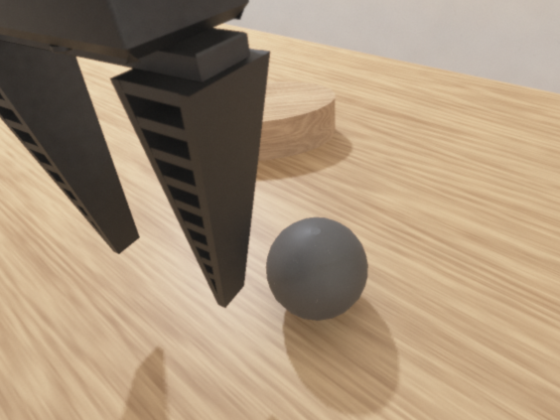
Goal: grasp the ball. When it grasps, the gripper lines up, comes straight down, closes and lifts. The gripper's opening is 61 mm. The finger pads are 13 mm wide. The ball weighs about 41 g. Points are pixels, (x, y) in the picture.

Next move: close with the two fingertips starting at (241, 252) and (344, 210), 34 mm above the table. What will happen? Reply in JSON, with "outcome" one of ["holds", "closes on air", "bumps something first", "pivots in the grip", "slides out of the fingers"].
{"outcome": "slides out of the fingers"}
